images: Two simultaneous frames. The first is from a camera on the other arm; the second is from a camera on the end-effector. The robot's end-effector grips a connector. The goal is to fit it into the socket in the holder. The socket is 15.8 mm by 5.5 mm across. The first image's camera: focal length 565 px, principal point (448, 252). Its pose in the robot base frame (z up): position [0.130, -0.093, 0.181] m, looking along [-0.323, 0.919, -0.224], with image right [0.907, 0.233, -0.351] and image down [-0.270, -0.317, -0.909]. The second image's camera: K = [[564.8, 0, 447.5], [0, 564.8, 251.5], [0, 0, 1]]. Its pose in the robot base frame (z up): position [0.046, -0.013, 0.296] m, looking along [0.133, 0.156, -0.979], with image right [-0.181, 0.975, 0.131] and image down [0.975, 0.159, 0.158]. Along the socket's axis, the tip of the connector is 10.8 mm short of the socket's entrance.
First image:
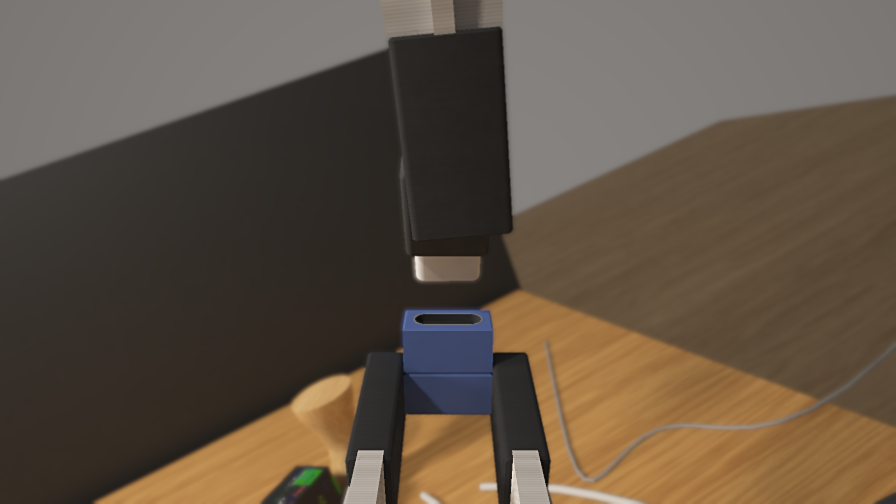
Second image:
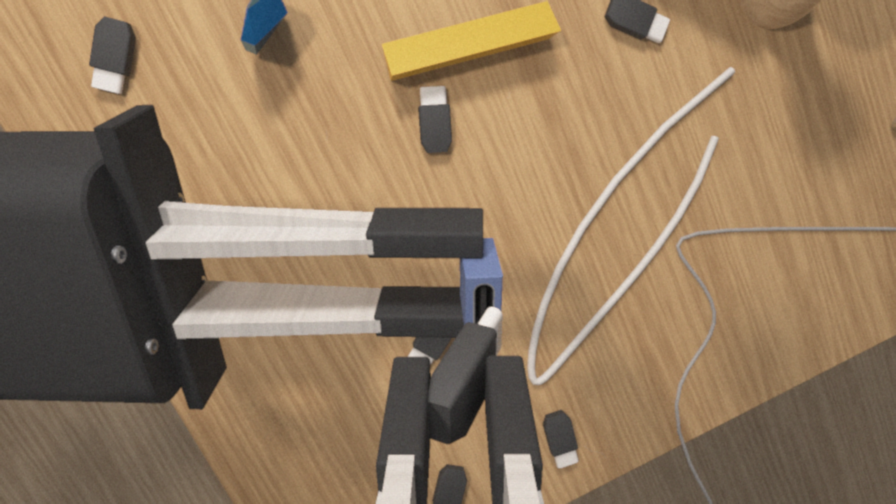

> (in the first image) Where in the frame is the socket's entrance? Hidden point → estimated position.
(448, 319)
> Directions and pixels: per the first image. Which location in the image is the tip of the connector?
(447, 274)
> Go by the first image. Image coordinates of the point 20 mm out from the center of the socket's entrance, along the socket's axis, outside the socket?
(448, 239)
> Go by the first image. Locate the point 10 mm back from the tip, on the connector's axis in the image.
(447, 244)
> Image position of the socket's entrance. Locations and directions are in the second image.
(483, 306)
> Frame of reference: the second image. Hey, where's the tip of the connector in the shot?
(494, 329)
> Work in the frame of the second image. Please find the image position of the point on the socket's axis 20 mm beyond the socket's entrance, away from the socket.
(492, 350)
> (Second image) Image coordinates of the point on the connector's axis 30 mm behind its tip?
(452, 401)
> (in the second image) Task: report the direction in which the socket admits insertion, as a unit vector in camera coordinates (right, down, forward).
[-0.06, -0.50, 0.86]
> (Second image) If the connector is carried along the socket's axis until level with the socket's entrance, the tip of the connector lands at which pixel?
(489, 306)
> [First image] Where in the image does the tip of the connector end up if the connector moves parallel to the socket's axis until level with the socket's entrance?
(447, 316)
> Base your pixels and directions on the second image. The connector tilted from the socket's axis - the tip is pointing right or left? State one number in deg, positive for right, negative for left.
26
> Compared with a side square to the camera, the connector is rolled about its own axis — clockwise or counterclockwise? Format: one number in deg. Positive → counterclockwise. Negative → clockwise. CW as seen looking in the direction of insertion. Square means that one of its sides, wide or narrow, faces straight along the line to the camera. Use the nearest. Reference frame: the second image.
22
